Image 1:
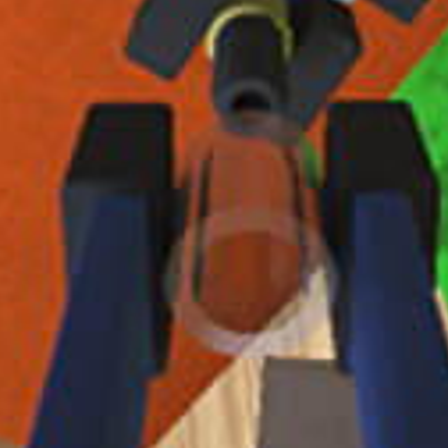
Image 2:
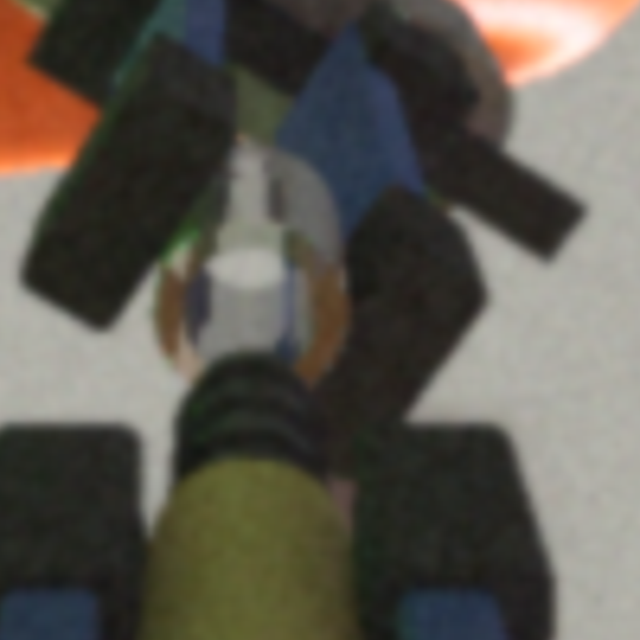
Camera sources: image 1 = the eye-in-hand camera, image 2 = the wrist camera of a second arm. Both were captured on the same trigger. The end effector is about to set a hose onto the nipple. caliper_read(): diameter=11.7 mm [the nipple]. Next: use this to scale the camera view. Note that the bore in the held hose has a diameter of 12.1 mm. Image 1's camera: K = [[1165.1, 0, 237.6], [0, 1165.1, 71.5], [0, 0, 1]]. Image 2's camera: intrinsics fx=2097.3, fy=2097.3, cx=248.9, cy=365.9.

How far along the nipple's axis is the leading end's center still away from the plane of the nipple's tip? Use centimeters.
2.20 cm
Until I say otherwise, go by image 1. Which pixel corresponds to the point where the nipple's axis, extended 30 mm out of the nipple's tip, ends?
(250, 204)
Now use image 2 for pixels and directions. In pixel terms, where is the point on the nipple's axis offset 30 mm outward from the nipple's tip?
(249, 286)
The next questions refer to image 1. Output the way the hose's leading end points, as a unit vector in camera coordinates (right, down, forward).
[0.01, -0.34, 0.94]
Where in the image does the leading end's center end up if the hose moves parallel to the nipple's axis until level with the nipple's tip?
(249, 109)
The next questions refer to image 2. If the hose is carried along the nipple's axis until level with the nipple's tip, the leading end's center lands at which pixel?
(250, 403)
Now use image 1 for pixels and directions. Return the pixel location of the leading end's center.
(249, 175)
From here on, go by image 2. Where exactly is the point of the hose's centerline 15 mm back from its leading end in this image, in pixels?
(250, 263)
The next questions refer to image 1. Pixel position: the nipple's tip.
(249, 109)
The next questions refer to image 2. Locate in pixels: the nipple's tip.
(249, 402)
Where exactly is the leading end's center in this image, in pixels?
(250, 314)
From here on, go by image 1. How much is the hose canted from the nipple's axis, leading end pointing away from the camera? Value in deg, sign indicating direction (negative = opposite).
0
